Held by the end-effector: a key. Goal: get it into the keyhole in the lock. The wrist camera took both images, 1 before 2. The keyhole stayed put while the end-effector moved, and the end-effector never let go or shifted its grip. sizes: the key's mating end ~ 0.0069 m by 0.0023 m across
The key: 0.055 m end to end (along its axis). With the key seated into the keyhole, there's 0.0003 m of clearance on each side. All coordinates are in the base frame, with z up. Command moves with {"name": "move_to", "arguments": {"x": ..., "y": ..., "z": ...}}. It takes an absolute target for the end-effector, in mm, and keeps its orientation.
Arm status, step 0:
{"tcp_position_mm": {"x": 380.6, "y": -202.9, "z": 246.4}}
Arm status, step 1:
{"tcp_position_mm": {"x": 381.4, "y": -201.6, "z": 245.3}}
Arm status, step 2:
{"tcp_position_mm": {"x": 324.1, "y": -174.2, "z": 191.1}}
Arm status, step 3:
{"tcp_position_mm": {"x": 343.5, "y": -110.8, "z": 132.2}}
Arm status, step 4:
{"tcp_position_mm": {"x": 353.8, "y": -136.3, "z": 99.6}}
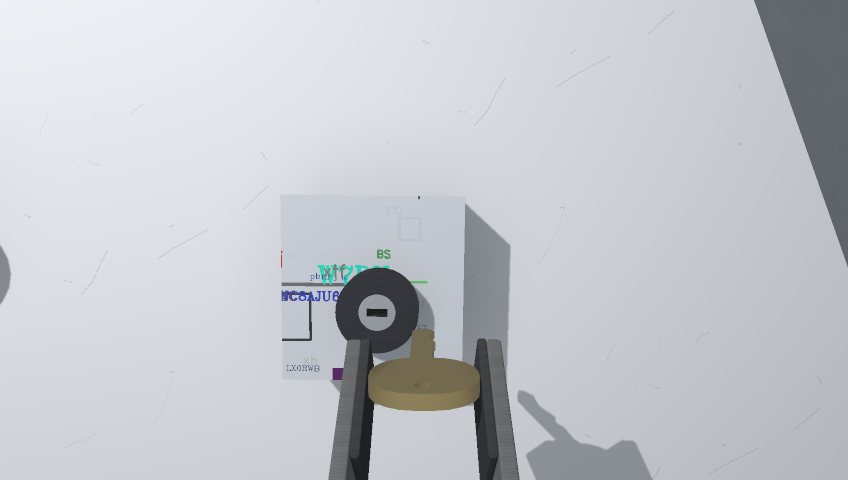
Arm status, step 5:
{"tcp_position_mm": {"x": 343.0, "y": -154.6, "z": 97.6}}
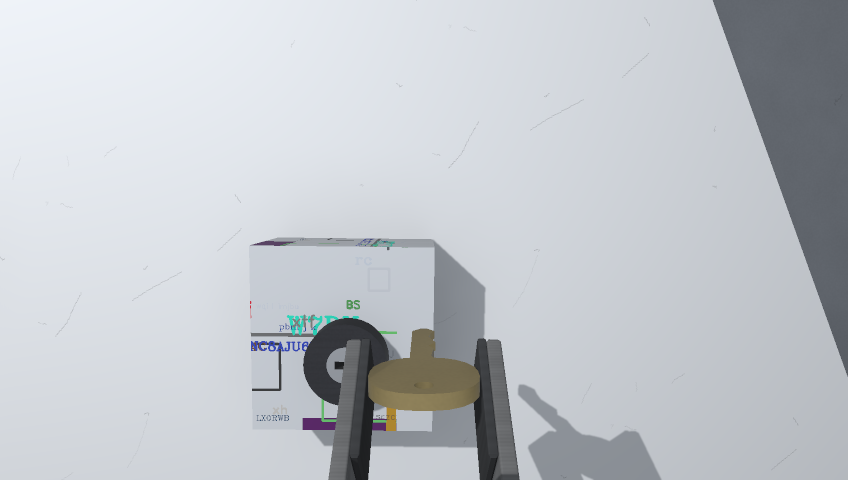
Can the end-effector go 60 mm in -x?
{"name": "move_to", "arguments": {"x": 283.0, "y": -154.6, "z": 97.6}}
